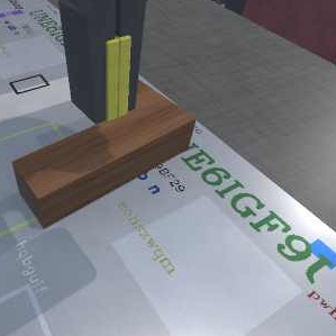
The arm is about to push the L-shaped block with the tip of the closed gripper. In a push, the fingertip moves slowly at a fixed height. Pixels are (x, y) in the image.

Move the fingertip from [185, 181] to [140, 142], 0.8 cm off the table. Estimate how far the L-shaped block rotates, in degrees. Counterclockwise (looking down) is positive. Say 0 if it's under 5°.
24
